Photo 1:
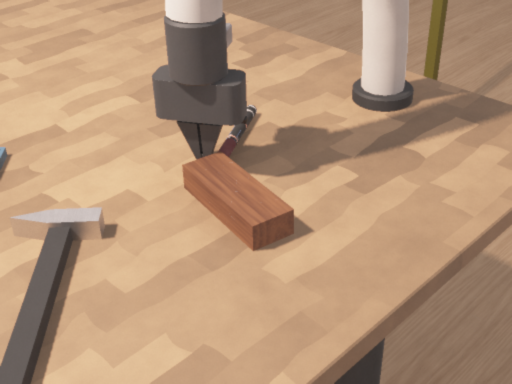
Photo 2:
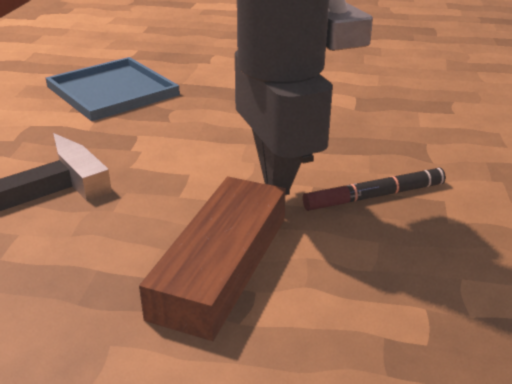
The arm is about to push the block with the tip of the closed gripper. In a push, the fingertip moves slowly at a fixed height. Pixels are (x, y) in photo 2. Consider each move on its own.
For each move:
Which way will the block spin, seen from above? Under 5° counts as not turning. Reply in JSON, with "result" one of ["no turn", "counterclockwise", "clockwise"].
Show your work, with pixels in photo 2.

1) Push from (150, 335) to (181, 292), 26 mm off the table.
Center of mass: (221, 248)
Looking along the push, its line passes 1 mm left of the center of mass.
That leaves almost no lever to turn it.
Answer: {"result": "no turn"}

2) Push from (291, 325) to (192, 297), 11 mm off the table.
Center of mass: (221, 248)
Looking along the push, its line passes 53 mm left of the center of mass.
Pushing on the left turns it clockwise.
Answer: {"result": "clockwise"}

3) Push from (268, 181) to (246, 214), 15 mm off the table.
Center of mass: (221, 248)
The line of the push goes through the center of mass.
That leaves almost no lever to turn it.
Answer: {"result": "no turn"}
